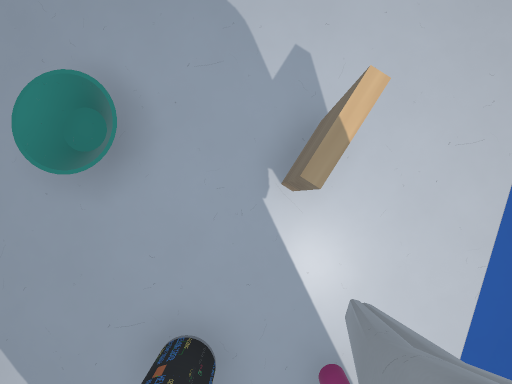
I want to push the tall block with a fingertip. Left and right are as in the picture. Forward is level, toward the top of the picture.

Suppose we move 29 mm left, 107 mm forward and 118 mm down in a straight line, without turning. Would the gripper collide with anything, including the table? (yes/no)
yes
